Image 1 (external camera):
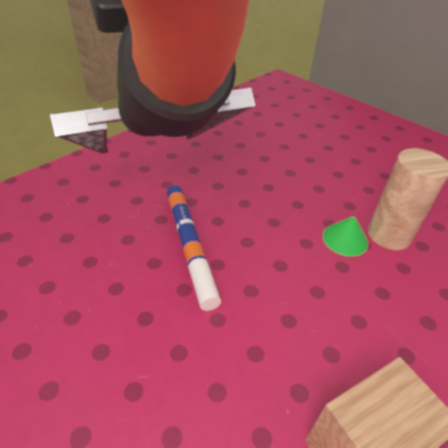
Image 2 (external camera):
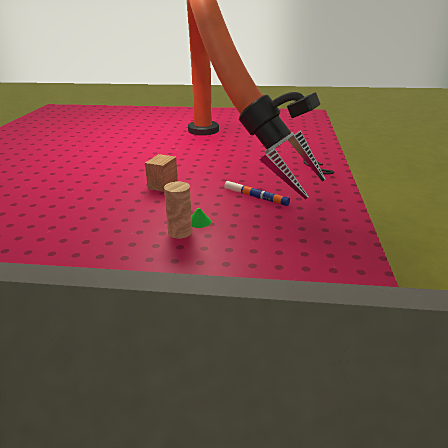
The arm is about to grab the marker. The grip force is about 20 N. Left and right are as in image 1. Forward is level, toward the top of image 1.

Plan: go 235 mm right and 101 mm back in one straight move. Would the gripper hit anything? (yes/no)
yes
